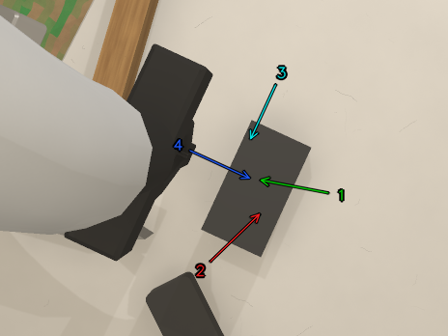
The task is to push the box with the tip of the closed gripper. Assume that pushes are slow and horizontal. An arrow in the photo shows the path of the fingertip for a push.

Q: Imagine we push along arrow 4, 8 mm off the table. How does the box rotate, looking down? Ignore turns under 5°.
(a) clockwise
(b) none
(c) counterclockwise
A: b
